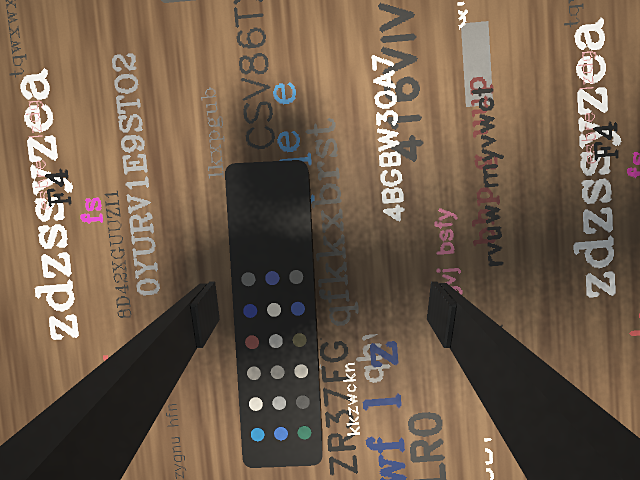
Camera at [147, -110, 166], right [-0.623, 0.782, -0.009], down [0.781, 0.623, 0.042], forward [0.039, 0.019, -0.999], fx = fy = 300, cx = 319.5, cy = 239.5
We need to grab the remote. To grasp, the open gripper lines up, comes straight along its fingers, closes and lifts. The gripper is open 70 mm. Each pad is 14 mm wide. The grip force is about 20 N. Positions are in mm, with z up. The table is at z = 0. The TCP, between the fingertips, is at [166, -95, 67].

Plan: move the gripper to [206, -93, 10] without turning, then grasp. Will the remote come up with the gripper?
Yes
